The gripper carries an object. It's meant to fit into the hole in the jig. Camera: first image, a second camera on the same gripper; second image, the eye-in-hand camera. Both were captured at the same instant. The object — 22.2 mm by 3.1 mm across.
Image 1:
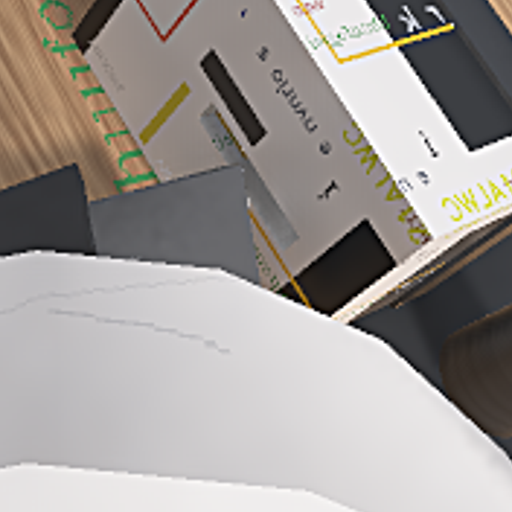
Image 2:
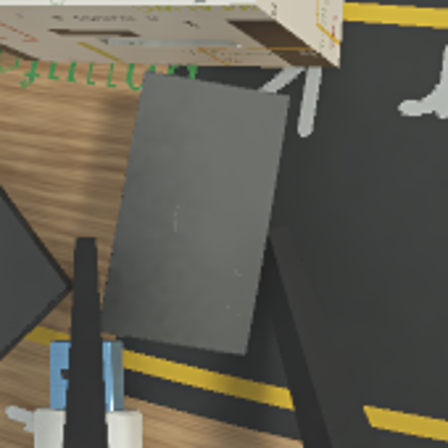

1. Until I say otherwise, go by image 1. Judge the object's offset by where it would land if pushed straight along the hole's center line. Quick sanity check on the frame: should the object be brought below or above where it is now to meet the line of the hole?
Above
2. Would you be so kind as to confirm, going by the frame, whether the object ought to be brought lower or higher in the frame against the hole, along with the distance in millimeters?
Higher, 9 mm
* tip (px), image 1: [247, 243]
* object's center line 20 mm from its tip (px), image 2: [194, 213]
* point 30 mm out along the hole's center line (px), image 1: [86, 235]
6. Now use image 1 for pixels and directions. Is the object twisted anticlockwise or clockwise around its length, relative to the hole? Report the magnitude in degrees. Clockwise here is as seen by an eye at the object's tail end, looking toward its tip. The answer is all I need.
clockwise, 30°
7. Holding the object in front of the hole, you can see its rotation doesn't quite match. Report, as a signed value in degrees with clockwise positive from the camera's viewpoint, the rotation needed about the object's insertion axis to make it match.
-30 degrees
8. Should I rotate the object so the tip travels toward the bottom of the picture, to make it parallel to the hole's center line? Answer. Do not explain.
no
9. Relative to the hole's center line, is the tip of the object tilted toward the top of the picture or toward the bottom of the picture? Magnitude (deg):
down, 4°
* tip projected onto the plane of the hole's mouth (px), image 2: [220, 44]
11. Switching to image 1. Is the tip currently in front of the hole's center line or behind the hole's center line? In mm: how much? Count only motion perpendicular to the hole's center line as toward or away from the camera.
in front, 2 mm
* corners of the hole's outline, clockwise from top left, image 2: [95, 38], [230, 40], [241, 46], [108, 44]
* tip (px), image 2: [216, 83]
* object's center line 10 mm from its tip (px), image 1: [192, 260]
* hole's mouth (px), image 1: [247, 176]
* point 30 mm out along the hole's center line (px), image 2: [143, 234]
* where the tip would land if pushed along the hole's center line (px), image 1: [277, 230]
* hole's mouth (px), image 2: [166, 42]
